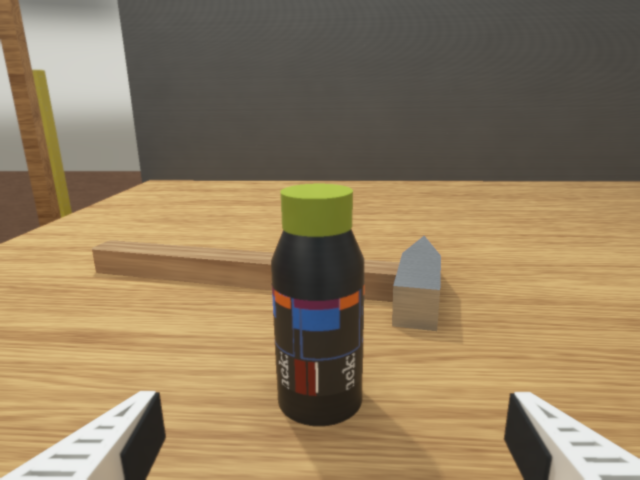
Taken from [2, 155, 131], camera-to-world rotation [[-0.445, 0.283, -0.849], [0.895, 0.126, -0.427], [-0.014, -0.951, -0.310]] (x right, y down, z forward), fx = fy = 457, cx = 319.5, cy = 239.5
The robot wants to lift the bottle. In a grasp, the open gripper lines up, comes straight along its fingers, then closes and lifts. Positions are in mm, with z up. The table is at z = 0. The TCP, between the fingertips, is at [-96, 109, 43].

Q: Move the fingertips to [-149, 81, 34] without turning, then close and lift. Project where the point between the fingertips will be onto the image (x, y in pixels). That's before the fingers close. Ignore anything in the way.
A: [325, 336]

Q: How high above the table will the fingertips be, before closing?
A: 34 mm

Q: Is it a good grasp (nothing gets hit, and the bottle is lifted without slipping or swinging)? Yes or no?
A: Yes
